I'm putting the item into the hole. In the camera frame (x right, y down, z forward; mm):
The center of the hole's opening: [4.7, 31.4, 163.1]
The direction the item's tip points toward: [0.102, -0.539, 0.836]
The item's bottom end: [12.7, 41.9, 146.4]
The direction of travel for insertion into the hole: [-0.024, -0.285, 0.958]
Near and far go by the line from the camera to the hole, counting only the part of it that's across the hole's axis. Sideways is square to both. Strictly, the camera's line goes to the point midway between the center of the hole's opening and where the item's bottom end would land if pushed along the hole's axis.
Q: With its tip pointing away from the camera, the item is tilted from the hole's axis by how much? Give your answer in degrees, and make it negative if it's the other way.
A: -15
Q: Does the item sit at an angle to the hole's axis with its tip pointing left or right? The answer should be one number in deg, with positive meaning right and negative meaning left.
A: 10
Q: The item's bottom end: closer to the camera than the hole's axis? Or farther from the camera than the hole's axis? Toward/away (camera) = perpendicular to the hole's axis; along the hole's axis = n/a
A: Farther
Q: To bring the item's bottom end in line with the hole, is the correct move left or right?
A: Left
